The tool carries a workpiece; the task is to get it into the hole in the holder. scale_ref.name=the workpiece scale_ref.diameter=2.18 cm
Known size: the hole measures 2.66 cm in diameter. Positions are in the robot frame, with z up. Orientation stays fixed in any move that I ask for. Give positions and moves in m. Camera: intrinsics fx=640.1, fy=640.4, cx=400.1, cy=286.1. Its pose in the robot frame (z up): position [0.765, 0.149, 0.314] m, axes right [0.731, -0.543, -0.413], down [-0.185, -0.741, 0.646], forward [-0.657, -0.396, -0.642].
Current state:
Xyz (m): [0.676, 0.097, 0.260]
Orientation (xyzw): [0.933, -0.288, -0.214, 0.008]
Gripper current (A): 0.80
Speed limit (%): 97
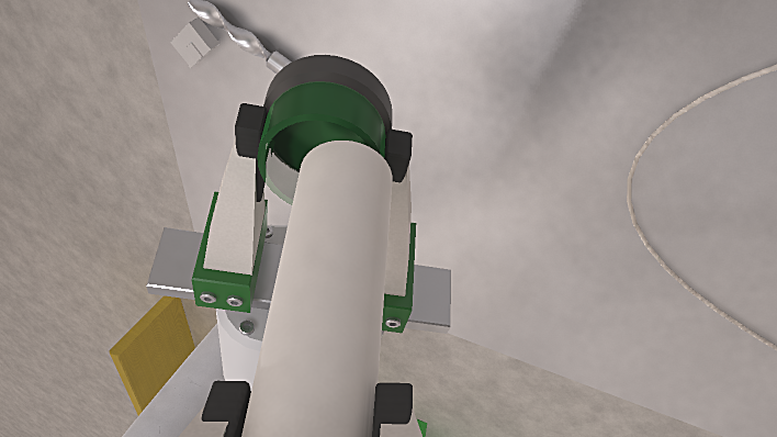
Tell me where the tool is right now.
[0.676, 0.097, 0.260]

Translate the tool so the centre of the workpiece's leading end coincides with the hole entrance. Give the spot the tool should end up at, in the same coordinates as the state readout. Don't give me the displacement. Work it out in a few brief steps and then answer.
Now at [0.676, 0.097, 0.260]
Move by [-0.006, 0.005, -0.001]
x: 0.676 - 0.006 = 0.670
y: 0.097 + 0.005 = 0.102
z: 0.260 - 0.001 = 0.259
Answer: [0.670, 0.102, 0.259]

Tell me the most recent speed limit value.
97%
